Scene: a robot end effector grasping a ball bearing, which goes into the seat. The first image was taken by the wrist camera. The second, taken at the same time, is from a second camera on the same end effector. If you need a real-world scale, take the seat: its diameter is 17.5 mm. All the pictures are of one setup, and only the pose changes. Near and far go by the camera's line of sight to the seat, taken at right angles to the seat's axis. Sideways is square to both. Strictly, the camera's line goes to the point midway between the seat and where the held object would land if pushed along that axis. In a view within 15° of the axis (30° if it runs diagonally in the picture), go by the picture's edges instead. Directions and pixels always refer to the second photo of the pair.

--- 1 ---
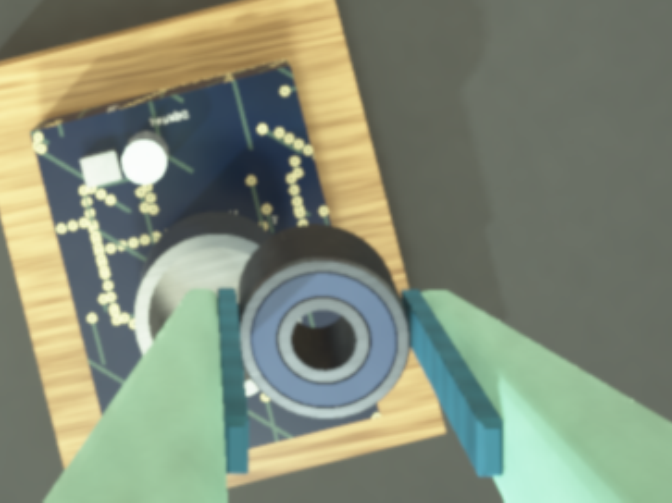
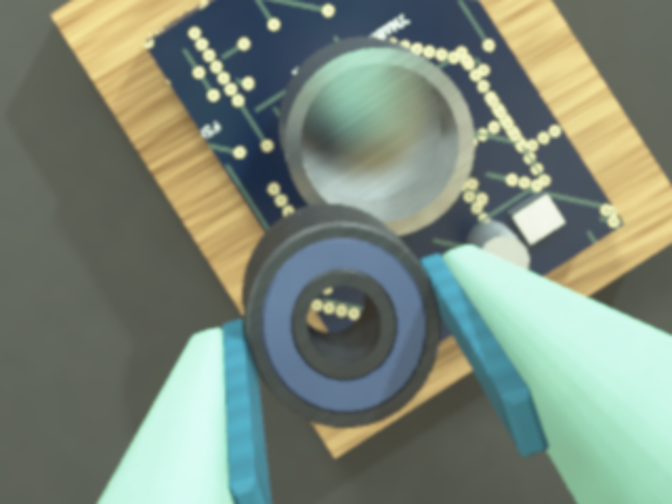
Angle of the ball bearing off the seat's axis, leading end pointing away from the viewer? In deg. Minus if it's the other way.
6
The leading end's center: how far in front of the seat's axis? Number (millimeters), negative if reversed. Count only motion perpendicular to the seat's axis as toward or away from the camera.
-6.8
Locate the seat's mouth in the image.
[379, 142]

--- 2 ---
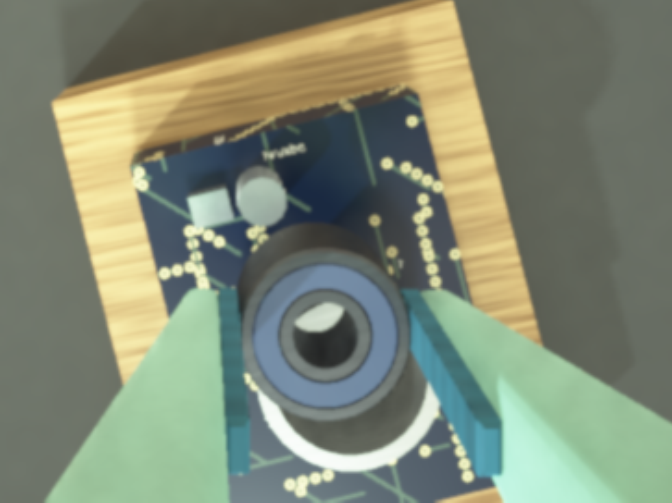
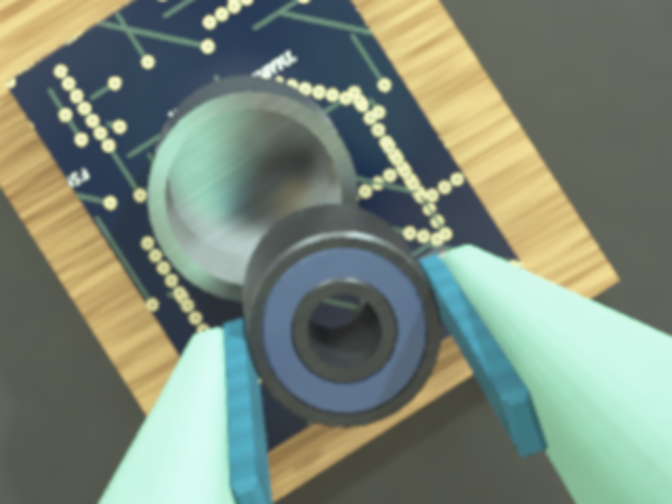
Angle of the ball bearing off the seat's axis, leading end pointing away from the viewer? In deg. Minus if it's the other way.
0
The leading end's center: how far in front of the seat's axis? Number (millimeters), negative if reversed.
-9.6
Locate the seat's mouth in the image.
[252, 196]

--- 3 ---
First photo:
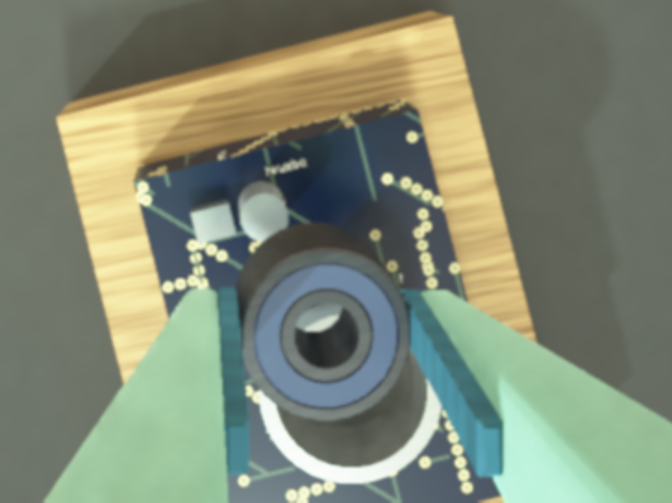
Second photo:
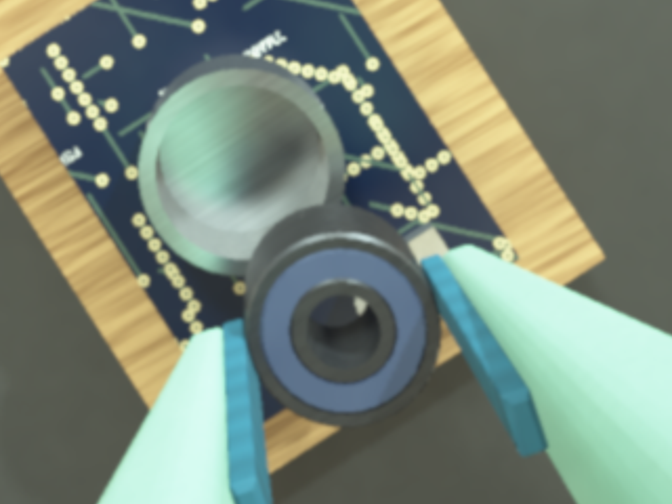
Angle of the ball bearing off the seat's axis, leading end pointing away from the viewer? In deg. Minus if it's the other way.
0
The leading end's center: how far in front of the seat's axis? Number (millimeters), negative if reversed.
-11.8
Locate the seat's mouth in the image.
[241, 172]

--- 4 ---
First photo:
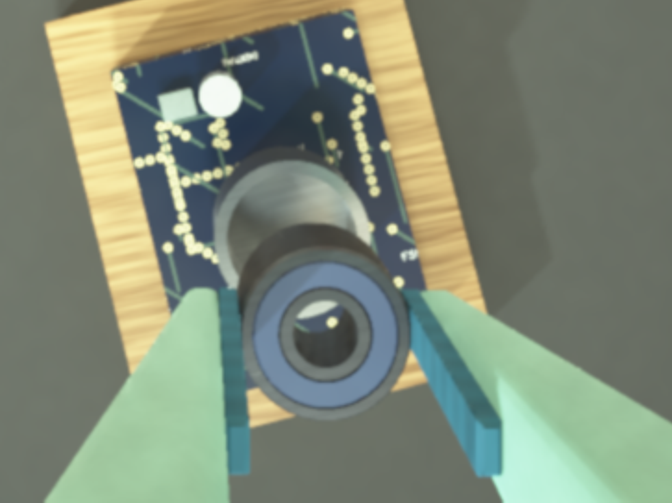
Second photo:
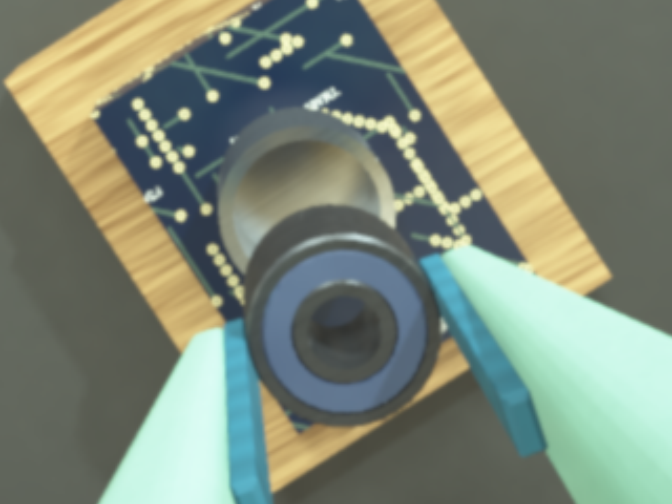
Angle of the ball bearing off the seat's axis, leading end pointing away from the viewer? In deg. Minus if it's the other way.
0
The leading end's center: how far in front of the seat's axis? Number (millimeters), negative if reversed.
-0.1
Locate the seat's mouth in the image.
[307, 213]

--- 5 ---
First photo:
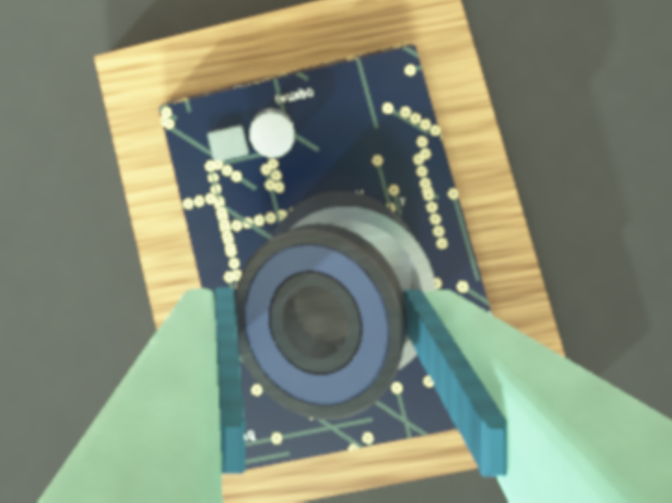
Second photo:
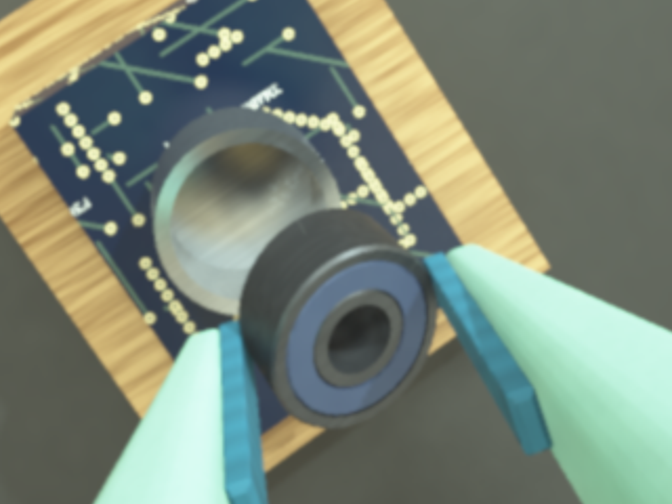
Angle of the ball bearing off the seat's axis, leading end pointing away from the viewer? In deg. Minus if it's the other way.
-12
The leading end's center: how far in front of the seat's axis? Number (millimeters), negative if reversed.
-3.4
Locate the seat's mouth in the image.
[249, 221]

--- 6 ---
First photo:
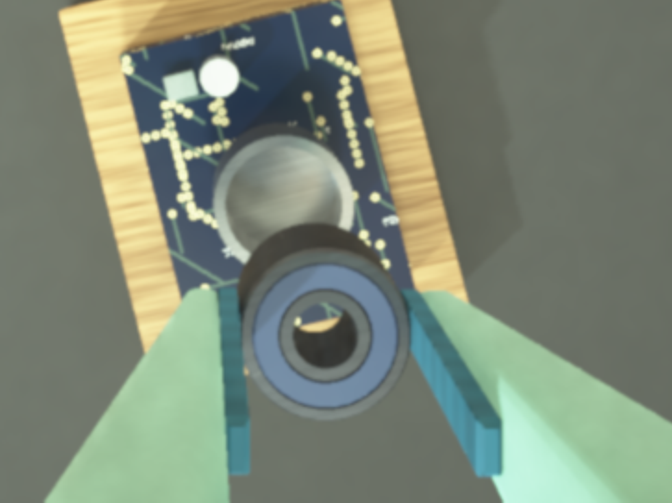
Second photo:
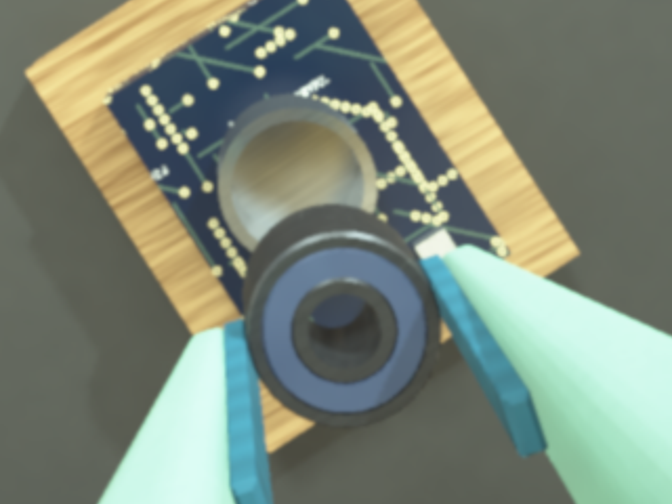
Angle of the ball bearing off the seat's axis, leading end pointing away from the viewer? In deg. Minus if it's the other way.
0
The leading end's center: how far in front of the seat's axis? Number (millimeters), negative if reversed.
0.0
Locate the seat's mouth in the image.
[297, 187]
